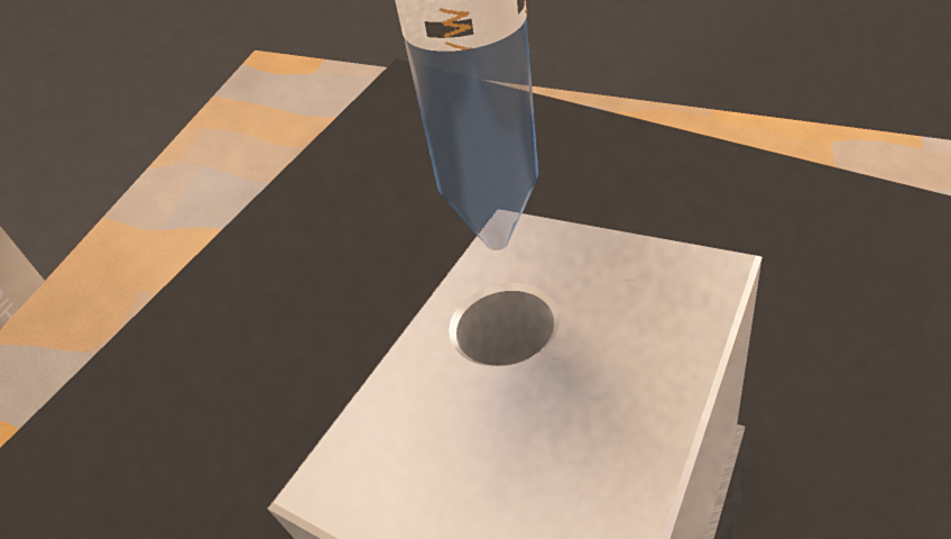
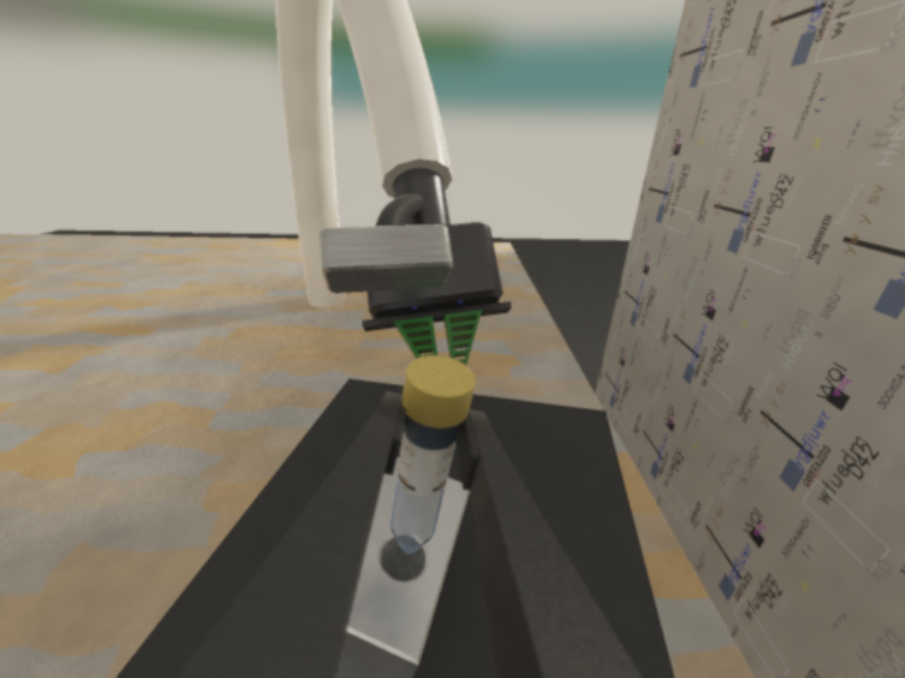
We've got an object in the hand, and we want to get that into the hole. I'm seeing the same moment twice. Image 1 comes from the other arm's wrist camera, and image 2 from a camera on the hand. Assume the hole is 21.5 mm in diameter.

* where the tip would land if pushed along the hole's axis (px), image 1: x=510, y=299

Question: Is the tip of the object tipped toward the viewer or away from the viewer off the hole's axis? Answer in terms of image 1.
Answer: away

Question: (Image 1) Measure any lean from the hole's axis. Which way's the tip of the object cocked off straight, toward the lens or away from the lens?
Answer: Away

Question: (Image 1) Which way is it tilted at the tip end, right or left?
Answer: left
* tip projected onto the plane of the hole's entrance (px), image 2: x=402, y=570
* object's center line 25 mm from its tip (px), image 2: x=415, y=511

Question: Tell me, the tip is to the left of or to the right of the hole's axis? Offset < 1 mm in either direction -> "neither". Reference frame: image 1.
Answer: right
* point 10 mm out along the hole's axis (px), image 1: x=495, y=289
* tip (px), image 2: x=408, y=549
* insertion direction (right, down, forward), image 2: [-0.24, 0.83, 0.50]

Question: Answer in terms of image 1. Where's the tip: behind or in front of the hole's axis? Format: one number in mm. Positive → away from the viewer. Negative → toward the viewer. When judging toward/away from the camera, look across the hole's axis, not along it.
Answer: 6.1

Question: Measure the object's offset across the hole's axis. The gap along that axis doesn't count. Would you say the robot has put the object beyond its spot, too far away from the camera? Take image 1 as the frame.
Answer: Yes
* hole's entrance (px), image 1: x=503, y=322
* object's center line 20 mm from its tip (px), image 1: x=485, y=161
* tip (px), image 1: x=497, y=242
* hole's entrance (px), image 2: x=403, y=555
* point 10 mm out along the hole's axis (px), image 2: x=407, y=543

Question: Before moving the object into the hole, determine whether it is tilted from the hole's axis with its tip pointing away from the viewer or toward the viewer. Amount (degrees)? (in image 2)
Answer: toward, 1°

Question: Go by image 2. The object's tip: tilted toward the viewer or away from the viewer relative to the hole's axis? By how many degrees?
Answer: toward, 1°
